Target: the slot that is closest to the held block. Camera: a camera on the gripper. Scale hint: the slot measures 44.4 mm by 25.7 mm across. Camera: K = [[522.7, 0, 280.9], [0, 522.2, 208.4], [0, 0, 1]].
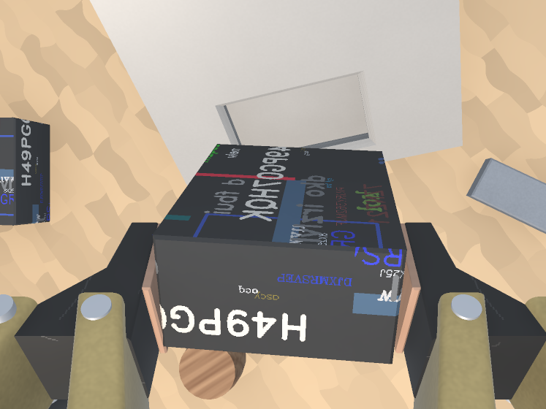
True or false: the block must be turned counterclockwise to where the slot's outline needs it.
True
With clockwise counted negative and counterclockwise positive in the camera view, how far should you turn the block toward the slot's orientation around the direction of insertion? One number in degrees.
+15°
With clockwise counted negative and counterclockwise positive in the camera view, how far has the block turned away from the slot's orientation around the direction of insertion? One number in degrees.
-15°
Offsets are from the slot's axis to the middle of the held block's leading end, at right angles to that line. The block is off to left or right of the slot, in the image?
Left
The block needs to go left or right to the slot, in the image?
Right
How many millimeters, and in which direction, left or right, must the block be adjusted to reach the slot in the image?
1 mm, right
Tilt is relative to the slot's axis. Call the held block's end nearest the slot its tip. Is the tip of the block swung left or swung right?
It's swung right.
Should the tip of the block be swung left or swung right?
It should be swung left.
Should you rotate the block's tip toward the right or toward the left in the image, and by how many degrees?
Toward the left, 5°
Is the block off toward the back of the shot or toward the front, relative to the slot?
Toward the front
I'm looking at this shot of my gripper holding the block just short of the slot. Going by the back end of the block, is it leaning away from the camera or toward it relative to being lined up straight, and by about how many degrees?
Toward the camera, 21°
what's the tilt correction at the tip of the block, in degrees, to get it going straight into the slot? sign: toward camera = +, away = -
+21°
